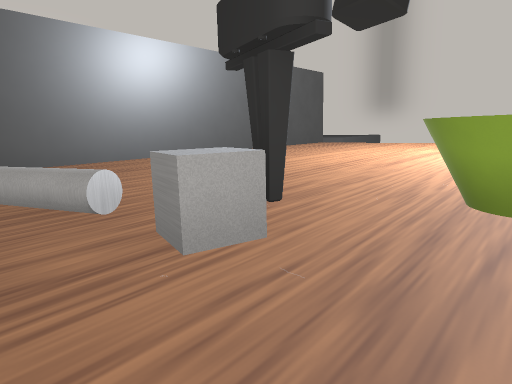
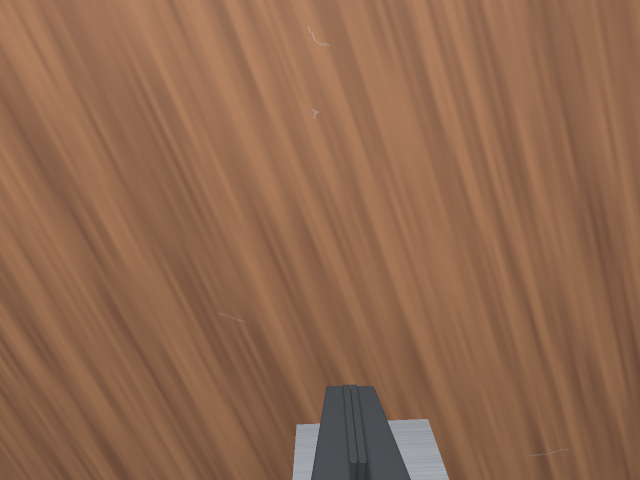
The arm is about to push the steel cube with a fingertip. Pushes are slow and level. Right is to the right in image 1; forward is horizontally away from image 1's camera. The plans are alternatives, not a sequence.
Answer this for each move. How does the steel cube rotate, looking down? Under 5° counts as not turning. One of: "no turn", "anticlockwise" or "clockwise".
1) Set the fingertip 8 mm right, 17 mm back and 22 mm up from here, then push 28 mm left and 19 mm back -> clockwise
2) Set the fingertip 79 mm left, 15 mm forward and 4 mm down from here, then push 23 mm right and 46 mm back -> anticlockwise
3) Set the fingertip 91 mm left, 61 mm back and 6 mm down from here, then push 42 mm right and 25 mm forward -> no turn
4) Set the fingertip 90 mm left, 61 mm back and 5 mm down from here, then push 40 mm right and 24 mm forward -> no turn
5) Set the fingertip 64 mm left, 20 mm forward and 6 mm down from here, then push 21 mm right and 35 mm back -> no turn
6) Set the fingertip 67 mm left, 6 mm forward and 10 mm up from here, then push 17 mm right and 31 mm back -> anticlockwise
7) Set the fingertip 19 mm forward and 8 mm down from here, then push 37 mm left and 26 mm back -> anticlockwise
